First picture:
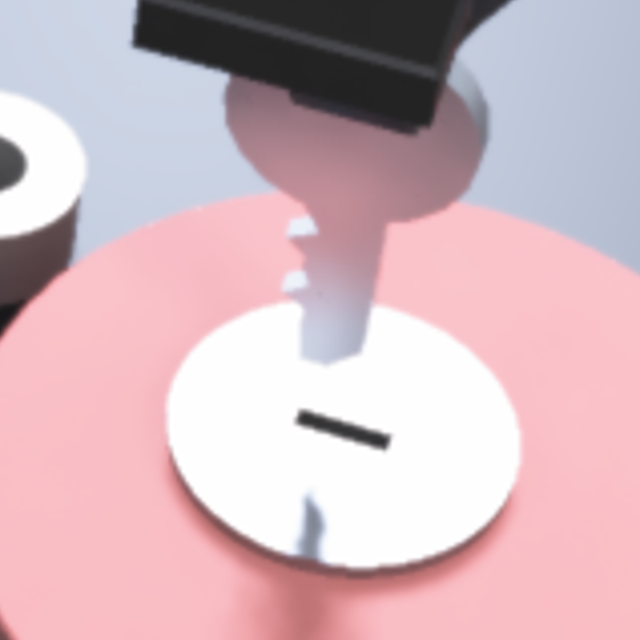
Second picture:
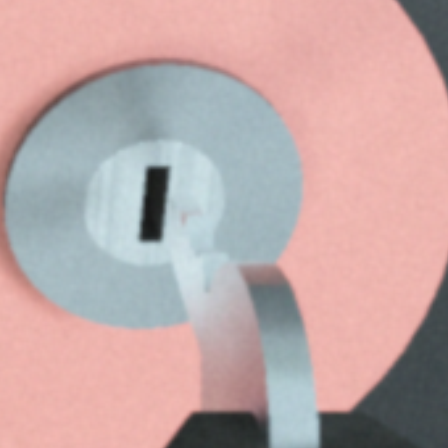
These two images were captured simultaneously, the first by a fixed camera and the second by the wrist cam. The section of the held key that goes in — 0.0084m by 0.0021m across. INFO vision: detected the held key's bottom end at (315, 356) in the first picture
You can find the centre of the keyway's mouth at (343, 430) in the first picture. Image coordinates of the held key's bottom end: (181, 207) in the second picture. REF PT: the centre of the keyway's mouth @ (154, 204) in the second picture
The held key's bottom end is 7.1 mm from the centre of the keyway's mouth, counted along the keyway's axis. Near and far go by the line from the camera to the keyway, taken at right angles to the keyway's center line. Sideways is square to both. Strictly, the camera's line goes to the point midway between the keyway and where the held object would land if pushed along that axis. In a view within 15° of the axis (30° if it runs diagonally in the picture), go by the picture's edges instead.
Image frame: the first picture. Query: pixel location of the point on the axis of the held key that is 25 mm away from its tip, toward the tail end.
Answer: (348, 160)
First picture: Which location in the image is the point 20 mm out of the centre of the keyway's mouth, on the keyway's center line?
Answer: (368, 271)
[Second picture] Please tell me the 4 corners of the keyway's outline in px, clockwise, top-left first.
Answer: (145, 165), (170, 165), (162, 241), (138, 241)
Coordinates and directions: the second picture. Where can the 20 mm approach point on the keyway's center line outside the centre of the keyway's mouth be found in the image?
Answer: (197, 313)
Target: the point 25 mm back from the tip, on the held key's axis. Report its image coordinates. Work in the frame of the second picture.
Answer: (236, 366)
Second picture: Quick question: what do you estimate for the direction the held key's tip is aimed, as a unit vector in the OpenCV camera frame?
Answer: [0.00, -0.44, 0.90]
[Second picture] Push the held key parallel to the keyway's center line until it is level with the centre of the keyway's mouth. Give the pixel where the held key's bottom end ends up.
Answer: (166, 173)
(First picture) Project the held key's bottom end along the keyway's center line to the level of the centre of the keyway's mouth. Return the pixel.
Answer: (306, 411)
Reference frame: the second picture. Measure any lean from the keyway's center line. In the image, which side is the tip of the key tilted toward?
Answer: Right
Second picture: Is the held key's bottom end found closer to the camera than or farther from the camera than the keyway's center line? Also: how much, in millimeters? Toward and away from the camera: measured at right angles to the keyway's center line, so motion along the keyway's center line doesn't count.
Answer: closer, 2.8 mm
